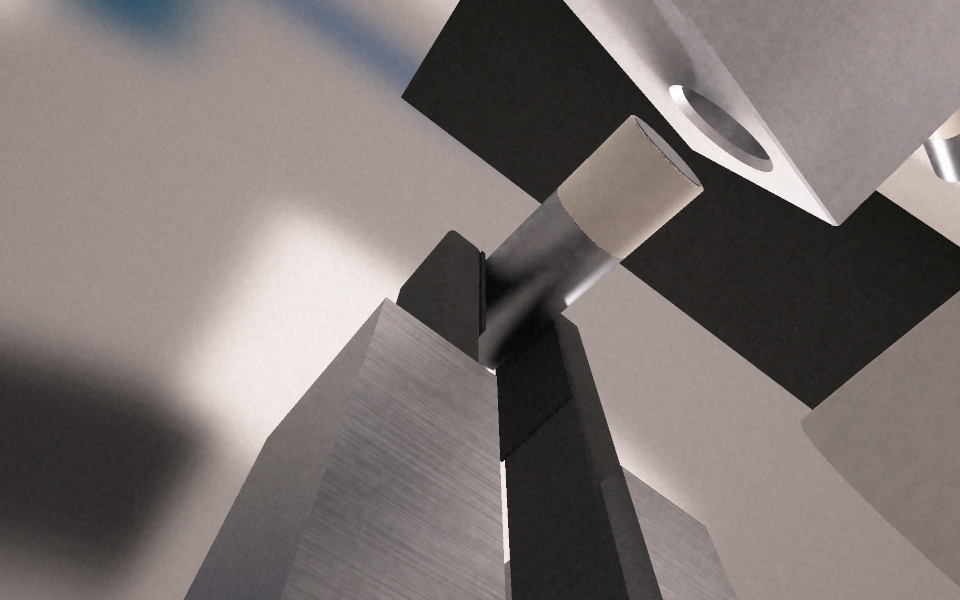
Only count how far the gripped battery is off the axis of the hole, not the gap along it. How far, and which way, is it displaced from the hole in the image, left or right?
4.5 mm left
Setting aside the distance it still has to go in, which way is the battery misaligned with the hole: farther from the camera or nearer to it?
Farther
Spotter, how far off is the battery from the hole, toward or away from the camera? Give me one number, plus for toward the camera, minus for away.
-1.4 mm
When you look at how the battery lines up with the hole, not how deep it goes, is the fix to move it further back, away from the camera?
No
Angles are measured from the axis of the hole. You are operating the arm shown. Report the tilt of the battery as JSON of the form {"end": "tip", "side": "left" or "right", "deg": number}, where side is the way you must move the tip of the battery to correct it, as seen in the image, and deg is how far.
{"end": "tip", "side": "left", "deg": 5.8}
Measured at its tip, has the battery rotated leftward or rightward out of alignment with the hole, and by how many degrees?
Rightward, 5.8°
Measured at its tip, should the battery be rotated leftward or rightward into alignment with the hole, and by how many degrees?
Leftward, 5.8°
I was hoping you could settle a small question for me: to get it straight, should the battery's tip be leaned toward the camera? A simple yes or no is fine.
No
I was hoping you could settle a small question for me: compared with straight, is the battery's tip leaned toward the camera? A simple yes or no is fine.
Yes
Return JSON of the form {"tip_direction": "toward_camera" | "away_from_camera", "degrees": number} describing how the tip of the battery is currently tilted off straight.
{"tip_direction": "toward_camera", "degrees": 13.7}
